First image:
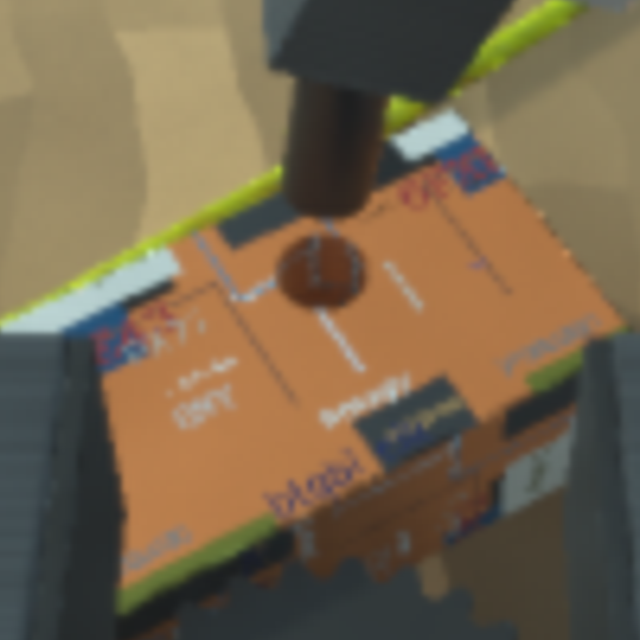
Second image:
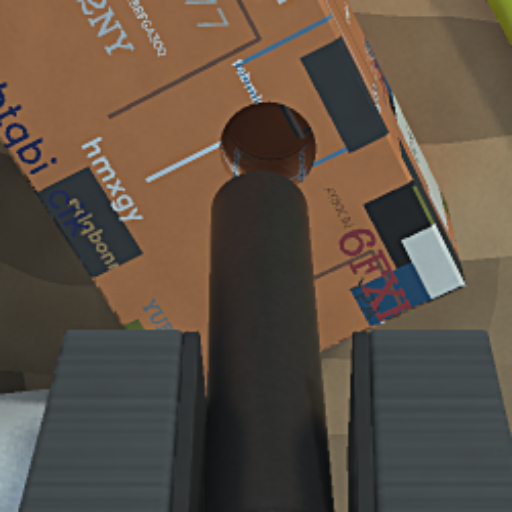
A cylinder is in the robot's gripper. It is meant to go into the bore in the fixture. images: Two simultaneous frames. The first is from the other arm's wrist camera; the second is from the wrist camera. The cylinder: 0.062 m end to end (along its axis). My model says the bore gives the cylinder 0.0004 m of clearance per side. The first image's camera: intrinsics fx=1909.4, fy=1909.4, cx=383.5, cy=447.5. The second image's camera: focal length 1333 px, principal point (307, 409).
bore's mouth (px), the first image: (322, 272)
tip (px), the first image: (325, 185)
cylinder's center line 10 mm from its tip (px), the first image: (336, 122)
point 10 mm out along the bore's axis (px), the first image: (318, 219)
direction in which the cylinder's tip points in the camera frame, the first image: [-0.14, 0.55, 0.83]
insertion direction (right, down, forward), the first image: [0.01, 0.51, 0.86]
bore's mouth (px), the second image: (267, 149)
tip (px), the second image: (259, 213)
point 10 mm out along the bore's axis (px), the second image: (265, 181)
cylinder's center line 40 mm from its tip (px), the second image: (268, 472)
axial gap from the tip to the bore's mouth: 16.6 mm
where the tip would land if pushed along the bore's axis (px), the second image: (264, 157)
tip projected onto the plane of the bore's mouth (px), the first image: (331, 274)
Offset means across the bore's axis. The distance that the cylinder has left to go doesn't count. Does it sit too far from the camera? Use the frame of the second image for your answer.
Yes.
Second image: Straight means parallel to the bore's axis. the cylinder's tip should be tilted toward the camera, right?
no
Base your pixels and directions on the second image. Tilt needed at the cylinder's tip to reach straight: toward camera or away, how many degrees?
Away, 8°
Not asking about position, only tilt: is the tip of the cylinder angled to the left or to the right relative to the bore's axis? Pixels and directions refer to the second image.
left
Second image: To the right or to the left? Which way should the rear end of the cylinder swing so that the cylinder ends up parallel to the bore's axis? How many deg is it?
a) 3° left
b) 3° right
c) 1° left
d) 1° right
a
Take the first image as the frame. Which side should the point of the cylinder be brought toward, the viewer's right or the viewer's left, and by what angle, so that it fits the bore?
The viewer's right, 9°
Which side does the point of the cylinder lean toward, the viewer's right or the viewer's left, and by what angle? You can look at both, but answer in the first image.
The viewer's left, 9°
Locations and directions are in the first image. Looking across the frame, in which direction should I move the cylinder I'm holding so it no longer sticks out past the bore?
To the left.
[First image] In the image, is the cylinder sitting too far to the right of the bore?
Yes
